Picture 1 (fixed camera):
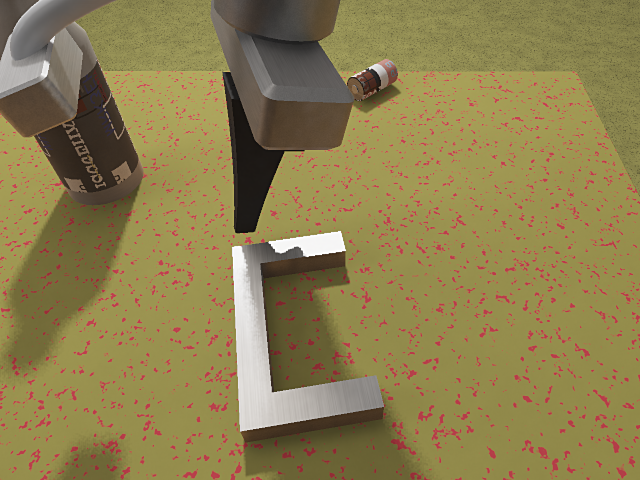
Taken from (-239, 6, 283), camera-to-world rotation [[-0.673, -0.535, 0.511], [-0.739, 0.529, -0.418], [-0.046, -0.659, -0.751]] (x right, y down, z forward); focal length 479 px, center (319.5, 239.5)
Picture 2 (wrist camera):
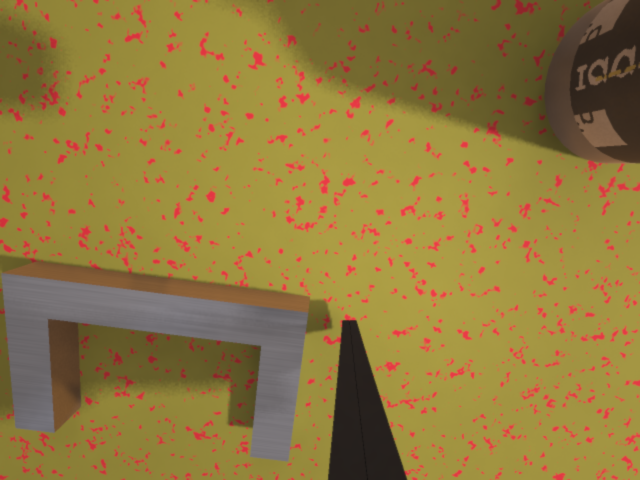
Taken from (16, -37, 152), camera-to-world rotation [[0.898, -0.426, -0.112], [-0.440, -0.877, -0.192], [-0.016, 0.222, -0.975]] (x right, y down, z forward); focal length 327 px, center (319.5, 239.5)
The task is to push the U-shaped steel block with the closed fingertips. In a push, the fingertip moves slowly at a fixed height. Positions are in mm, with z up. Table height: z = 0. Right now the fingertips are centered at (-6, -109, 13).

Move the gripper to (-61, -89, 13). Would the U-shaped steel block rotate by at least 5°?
No.

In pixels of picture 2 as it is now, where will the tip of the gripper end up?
(225, 340)

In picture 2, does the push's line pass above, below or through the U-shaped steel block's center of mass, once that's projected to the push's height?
Through it

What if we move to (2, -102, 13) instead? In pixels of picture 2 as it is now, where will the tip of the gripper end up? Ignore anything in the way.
(359, 309)

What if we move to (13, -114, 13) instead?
(392, 322)

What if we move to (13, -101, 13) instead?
(379, 298)

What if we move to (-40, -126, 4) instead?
(302, 375)
